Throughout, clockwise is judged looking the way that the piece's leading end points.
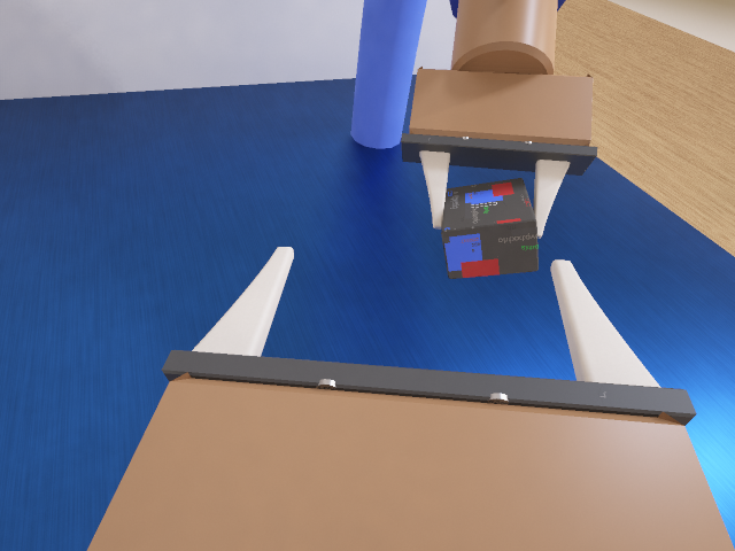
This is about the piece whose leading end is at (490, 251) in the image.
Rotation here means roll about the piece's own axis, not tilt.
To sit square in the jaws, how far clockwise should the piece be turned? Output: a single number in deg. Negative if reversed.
-14
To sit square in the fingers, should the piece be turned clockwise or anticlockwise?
anticlockwise
